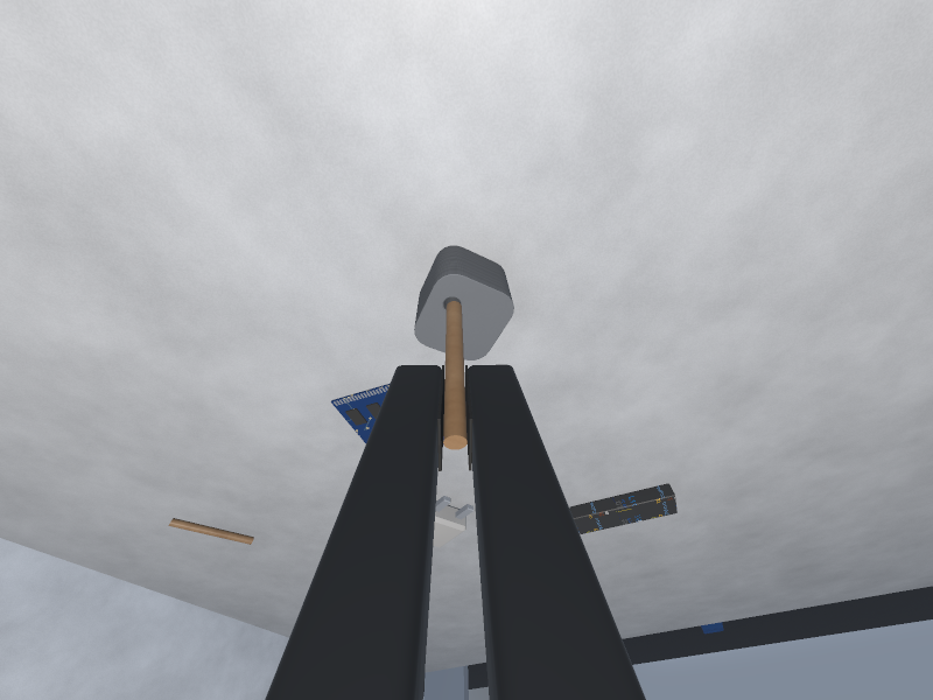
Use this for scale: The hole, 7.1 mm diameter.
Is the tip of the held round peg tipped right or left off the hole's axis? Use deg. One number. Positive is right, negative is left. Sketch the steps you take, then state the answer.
Tip at (454, 307)
50 mm back along its center line: (454, 402)
If it were straight, that would be at (455, 399)
The difference has a component of 0.1 px left
At about 3.52 px/mm, that's 0.1 / 3.52 = 0.0 mm
Its tail end leans asin(0.0 / 50) = 0° that way
Final answer: 0

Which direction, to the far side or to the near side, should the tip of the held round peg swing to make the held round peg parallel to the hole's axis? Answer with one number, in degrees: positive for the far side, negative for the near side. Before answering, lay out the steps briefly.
Tip at (454, 307)
50 mm back along its center line: (454, 402)
If it were straight, that would be at (455, 399)
The difference has a component of 3.2 px to the far side
At about 2.48 px/mm, that's 3.2 / 2.48 = 1.3 mm
Its tail end leans asin(1.3 / 50) = 1° that way, so its tip points to the near side
Final answer: 1

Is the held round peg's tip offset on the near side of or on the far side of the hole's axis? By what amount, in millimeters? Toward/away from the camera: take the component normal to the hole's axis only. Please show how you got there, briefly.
Tip at (454, 307), hole at (452, 305)
Gap along the axis ≈ 5.0 mm
Pushed straight in, it lands at (454, 301)
Its miss has a component of 4.1 px to the near side
Scale that way ≈ 2.15 px/mm
Offset = 4.1 / 2.15 = 1.9 mm
Final answer: Near side, 1.9 mm
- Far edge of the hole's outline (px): (452, 312)
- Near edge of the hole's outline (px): (452, 297)
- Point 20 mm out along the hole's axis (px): (452, 333)
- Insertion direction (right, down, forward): [-0.03, -0.61, 0.79]
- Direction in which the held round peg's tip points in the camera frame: [-0.03, -0.63, 0.77]
